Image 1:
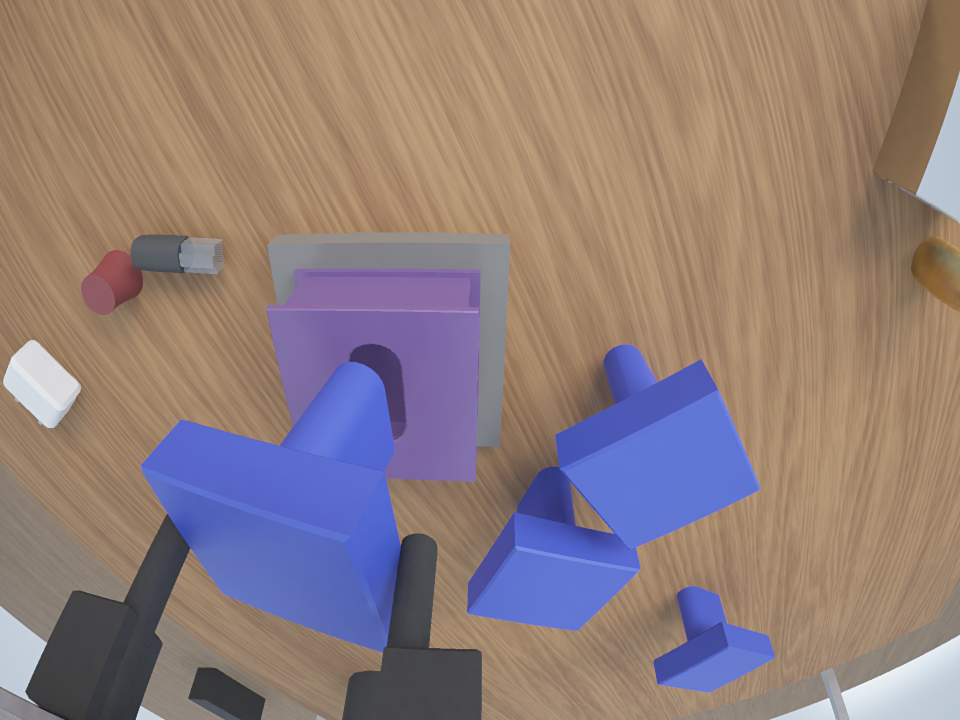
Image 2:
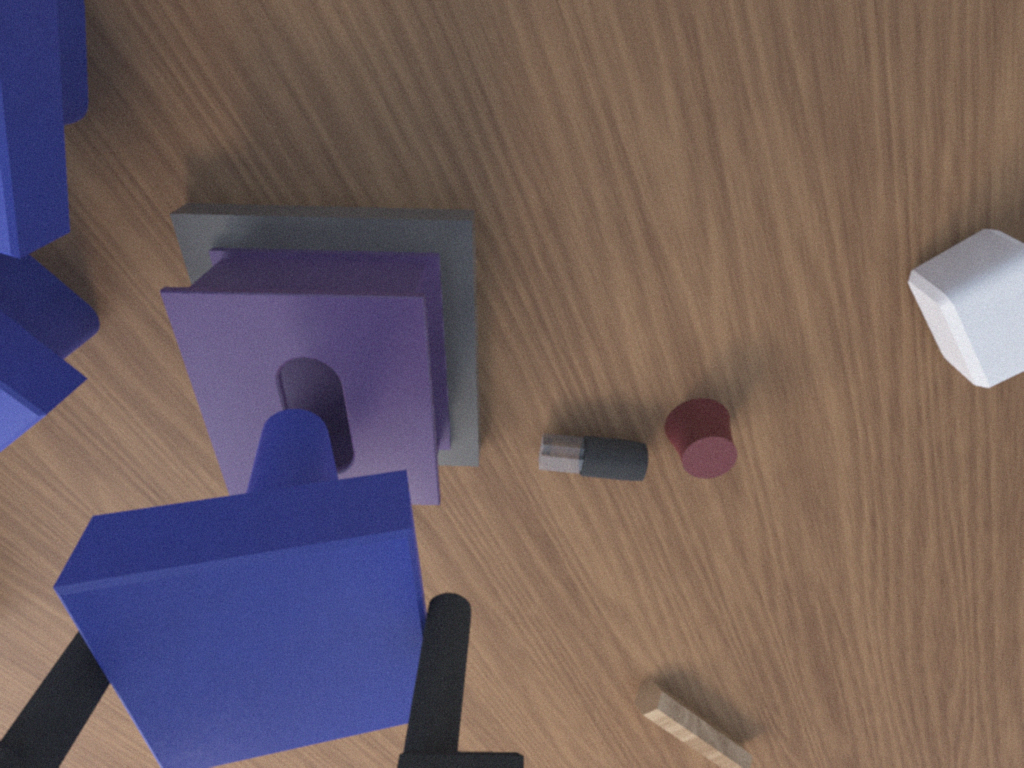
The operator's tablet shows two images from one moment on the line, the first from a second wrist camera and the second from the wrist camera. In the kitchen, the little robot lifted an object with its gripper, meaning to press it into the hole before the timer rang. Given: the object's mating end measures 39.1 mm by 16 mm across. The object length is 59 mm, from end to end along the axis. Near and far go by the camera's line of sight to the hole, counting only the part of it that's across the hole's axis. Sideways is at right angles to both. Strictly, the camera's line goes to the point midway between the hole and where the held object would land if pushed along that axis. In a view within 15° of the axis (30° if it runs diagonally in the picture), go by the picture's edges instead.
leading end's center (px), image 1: (365, 414)
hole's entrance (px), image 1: (377, 397)
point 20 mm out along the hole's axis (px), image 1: (366, 438)
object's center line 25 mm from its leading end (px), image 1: (328, 474)
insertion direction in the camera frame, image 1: [0.02, -0.55, 0.83]
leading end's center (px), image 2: (304, 470)
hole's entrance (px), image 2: (317, 419)
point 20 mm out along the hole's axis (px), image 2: (293, 466)
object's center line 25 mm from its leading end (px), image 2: (295, 537)
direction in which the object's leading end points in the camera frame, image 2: [-0.22, -0.50, 0.84]
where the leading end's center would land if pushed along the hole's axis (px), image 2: (321, 434)
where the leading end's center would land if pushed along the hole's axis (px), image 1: (374, 384)
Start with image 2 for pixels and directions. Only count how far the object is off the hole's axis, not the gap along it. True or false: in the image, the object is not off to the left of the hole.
True
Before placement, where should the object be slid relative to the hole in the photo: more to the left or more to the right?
It should be slid more to the left.
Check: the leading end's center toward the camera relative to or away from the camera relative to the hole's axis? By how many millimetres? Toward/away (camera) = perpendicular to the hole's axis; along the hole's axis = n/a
4.5 mm away
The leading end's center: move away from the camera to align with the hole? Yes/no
no
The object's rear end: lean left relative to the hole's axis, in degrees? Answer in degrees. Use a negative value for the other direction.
-10
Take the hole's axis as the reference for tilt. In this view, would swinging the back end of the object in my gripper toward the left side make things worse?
No
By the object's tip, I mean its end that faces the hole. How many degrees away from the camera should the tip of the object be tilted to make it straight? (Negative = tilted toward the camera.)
-9°
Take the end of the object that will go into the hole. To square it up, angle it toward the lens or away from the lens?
Toward the lens
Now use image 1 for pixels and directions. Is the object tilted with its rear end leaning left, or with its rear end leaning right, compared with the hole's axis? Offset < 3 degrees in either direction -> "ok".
left
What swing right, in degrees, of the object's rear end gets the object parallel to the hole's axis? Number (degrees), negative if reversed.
12
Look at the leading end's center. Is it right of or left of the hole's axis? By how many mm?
2.1 mm left
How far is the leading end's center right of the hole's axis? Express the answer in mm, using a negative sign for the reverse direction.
-2.1
